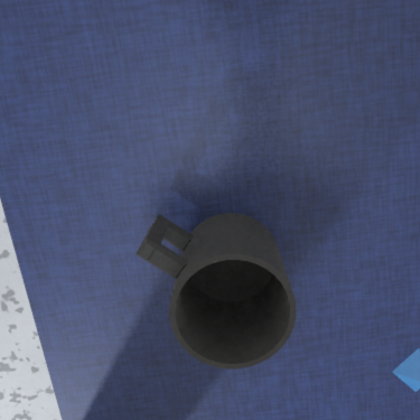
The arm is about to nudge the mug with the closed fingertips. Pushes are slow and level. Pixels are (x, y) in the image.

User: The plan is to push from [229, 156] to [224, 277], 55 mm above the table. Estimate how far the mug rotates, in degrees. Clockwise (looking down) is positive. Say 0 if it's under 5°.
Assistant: 0
